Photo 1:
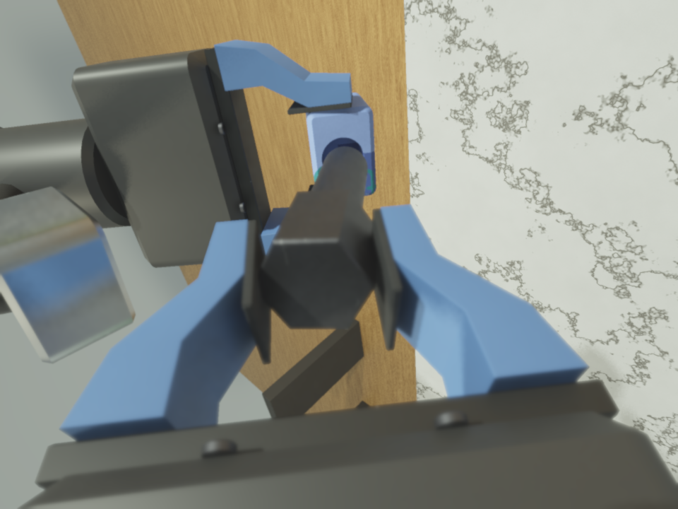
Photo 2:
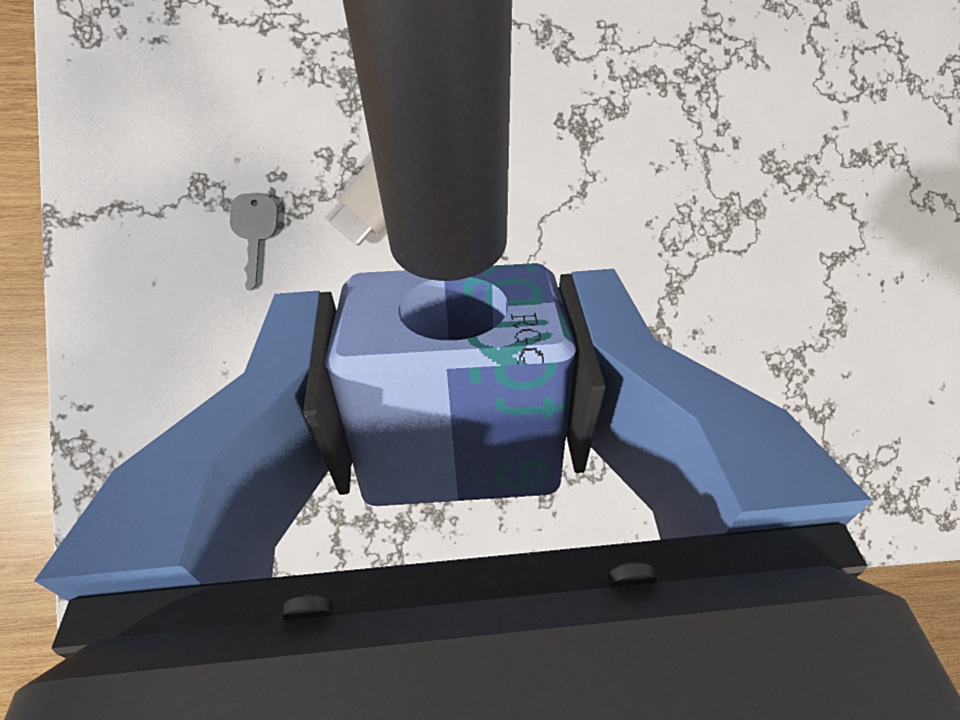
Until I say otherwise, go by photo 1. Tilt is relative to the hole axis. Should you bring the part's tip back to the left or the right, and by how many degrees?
The left, 11.0°
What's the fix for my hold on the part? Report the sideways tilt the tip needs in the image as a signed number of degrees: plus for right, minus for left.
-11.0°
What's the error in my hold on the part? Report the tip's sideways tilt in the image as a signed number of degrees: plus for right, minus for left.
11.0°
